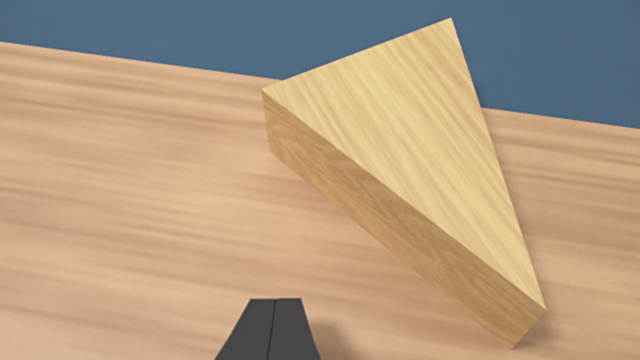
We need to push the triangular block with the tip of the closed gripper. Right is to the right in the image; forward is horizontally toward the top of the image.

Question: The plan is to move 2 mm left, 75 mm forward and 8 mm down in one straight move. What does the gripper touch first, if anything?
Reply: The triangular block
